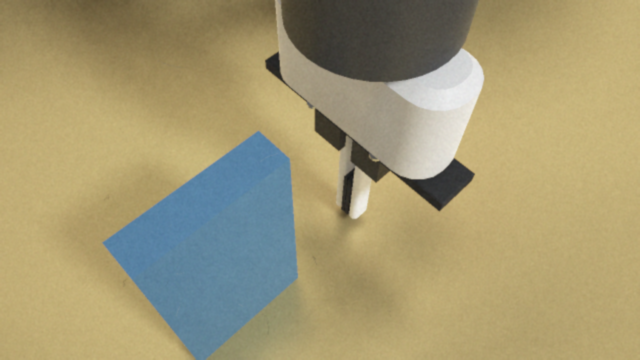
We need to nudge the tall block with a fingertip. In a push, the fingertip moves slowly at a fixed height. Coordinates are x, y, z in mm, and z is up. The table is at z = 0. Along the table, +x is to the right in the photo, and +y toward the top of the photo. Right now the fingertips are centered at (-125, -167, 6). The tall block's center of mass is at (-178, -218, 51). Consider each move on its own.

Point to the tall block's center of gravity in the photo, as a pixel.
(225, 264)

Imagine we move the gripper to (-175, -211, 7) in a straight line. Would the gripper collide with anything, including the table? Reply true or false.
true

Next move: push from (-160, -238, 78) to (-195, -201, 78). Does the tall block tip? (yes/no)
yes
